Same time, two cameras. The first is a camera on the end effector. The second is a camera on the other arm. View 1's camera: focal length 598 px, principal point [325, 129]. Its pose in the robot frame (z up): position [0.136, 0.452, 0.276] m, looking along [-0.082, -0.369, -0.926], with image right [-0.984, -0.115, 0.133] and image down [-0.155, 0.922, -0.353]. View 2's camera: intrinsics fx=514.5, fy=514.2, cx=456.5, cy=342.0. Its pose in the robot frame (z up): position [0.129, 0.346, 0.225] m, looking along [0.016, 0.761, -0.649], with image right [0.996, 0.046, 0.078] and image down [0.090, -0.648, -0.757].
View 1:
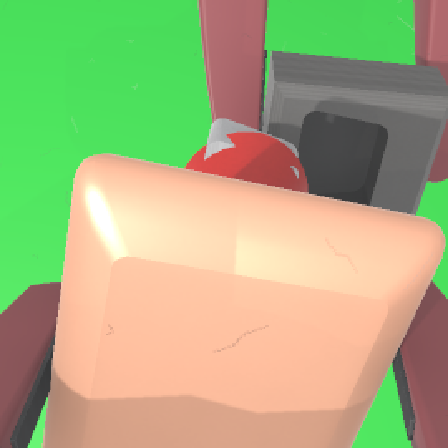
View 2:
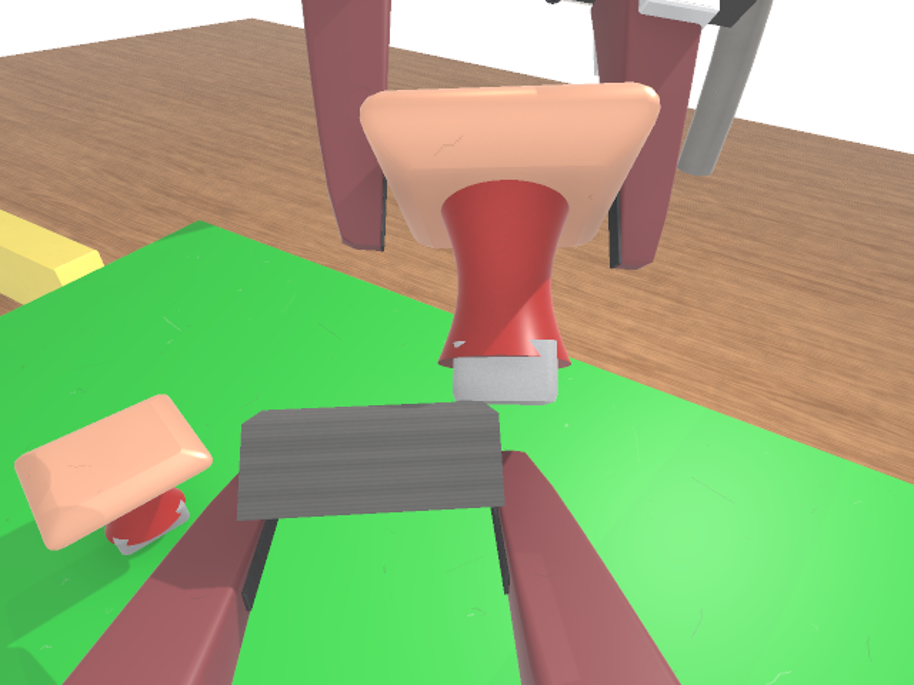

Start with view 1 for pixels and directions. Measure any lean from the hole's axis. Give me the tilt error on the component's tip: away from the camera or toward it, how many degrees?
Away from the camera, 6°
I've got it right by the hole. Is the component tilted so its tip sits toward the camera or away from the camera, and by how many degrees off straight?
Tip away from the camera, 6°
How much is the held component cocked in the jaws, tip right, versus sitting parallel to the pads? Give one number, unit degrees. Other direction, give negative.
0
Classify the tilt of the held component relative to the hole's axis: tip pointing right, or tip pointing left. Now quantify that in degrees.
right, 2 deg
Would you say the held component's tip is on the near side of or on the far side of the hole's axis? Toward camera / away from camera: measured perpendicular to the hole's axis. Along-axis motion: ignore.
near side
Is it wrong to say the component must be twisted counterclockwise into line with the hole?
No
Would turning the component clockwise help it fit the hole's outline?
No.
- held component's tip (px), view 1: [243, 180]
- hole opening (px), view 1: [337, 169]
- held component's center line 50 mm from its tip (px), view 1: [226, 373]
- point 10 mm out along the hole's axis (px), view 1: [343, 198]
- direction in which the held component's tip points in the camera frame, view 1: [-0.07, -0.47, 0.88]
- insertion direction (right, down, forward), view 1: [-0.11, -0.56, 0.82]
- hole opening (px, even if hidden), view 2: [400, 415]
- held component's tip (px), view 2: [503, 403]
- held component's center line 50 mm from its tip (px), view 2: [504, 166]
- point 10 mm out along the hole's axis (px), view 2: [398, 363]
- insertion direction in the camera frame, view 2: [0.05, 0.97, -0.24]
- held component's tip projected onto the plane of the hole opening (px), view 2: [504, 412]
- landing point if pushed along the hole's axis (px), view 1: [243, 175]
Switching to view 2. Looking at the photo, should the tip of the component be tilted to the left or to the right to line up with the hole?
To the right.
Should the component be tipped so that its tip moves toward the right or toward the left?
Its tip should move toward the right.
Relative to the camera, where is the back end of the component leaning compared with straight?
Toward the camera
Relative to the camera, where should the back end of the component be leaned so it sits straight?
Away from the camera
